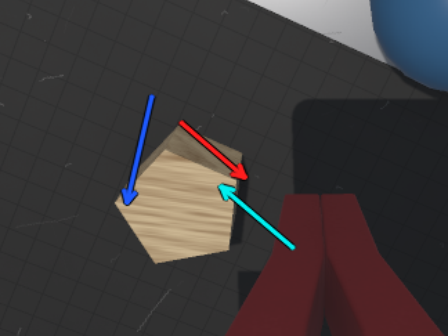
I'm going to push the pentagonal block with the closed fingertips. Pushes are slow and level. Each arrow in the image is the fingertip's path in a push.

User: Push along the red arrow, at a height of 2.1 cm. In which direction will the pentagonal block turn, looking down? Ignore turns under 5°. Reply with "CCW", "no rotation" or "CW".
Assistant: CW
